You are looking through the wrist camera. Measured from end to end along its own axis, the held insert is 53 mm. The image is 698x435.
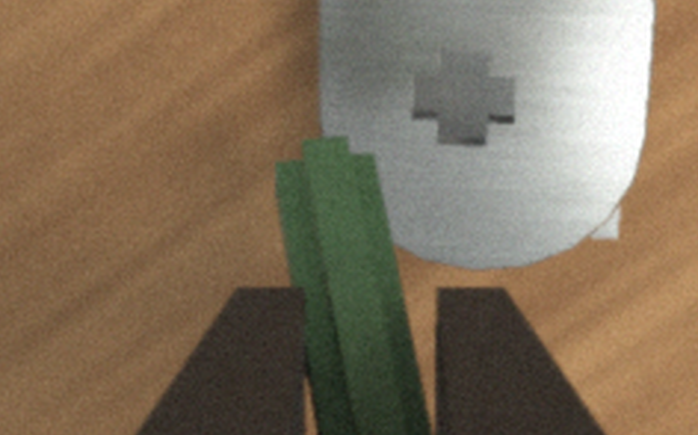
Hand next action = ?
Swing the held insert's back end 17.7° left and 19.0° towards the camera, pivoting on its tip. Move the held insert 11.2 mm right and 3.5 mm towards the camera. Then slide it straight in.

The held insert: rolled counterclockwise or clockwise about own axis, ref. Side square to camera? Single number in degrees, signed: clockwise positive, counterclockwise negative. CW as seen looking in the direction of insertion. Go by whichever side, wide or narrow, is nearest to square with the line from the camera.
7.8

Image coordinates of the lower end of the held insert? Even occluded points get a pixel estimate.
(323, 167)

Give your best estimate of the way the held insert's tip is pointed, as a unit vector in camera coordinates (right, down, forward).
[-0.15, -0.78, 0.61]

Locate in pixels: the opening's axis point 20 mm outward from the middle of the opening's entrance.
(448, 190)

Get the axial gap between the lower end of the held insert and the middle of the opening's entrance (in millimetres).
13.7

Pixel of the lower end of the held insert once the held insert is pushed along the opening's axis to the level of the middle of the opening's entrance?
(339, 106)

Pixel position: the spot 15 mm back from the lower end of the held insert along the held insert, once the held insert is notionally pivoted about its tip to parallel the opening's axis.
(302, 243)
